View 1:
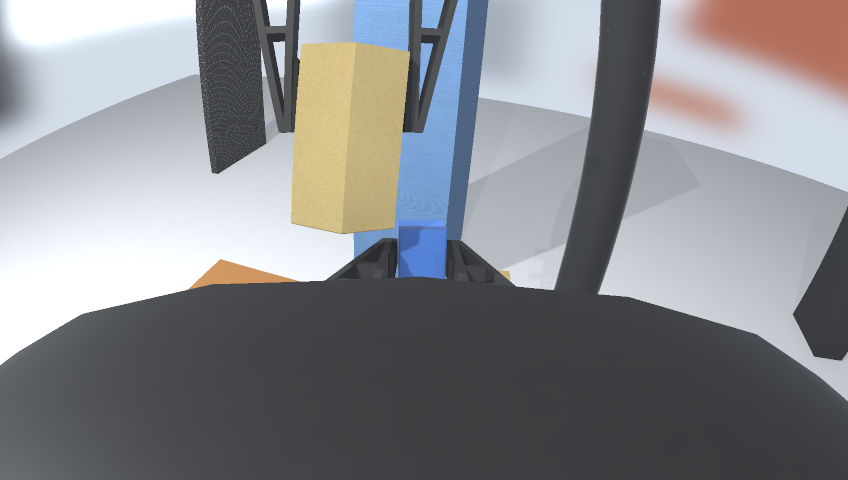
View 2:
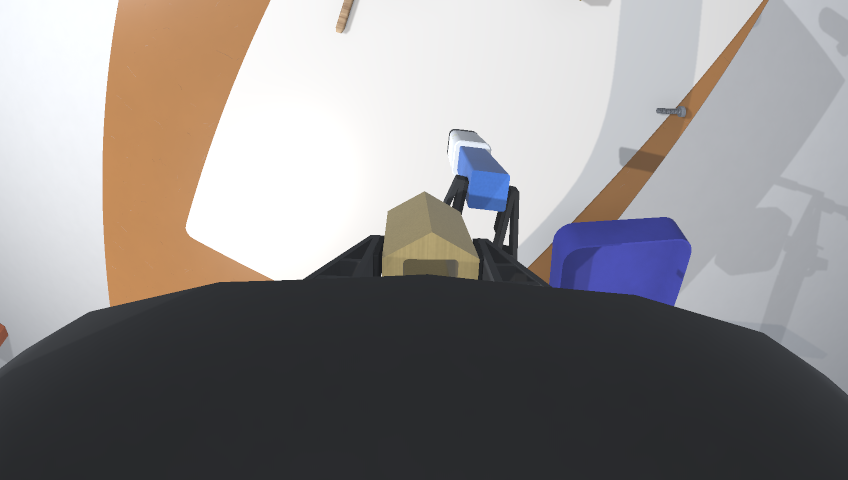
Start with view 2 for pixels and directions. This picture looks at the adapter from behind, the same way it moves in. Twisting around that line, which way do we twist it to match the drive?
Clockwise.

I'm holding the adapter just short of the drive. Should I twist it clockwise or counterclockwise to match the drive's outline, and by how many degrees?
Clockwise, 4.3 degrees.

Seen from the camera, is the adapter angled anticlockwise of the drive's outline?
Yes

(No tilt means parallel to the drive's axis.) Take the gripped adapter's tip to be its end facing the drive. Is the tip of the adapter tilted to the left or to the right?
The tip is tilted to the left.

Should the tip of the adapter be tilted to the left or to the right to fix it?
The tip should be tilted to the right.

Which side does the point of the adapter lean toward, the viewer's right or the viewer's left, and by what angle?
The viewer's left, 3.7°

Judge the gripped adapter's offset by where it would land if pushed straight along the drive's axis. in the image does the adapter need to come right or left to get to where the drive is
right

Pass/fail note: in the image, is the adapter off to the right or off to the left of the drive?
Off to the left

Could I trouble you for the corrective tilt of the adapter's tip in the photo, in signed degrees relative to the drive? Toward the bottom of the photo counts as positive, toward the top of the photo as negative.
+1.6°

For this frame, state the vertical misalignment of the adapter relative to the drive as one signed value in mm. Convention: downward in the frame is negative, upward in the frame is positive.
-12.4 mm
